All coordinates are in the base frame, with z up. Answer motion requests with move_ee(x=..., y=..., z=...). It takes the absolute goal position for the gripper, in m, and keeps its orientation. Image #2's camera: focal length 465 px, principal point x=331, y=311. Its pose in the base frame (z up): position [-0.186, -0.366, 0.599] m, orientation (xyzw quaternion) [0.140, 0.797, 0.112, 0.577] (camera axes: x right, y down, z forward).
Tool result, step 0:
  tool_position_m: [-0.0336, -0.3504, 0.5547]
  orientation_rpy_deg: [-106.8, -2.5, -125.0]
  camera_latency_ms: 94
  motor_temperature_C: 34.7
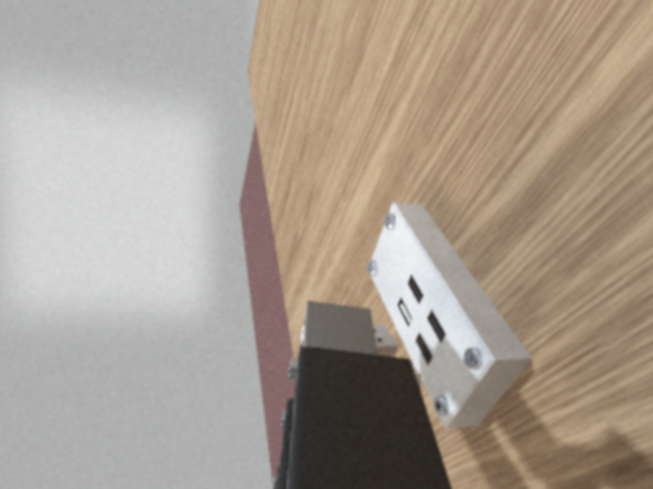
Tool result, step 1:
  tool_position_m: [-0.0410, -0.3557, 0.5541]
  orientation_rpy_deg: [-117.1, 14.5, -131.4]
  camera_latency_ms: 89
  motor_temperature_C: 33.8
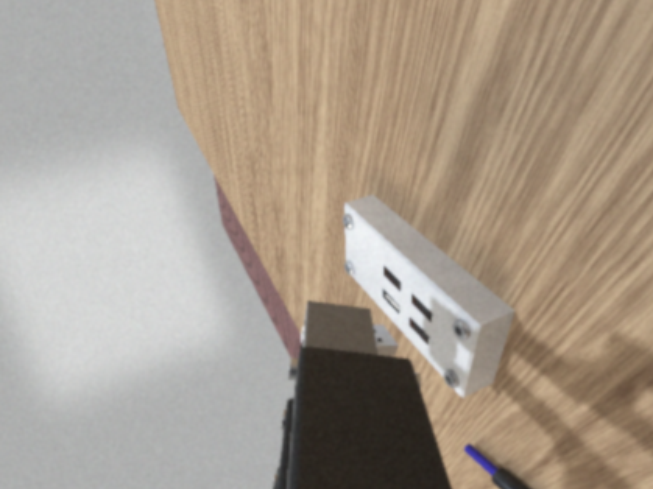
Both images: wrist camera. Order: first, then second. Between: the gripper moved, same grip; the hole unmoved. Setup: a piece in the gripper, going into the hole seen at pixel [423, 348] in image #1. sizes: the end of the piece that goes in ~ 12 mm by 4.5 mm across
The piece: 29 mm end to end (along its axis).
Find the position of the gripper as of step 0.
[-0.0336, -0.3504, 0.5547]
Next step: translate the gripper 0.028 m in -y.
move_ee(x=-0.0410, y=-0.3837, z=0.5541)
